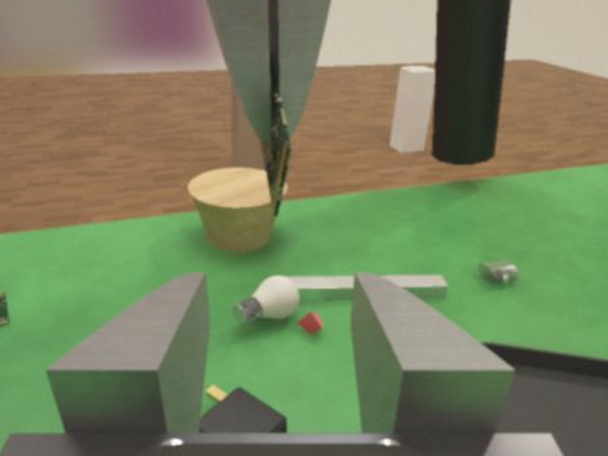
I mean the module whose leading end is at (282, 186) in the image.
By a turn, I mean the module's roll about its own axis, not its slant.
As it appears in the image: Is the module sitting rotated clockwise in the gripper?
yes
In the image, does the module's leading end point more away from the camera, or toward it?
toward
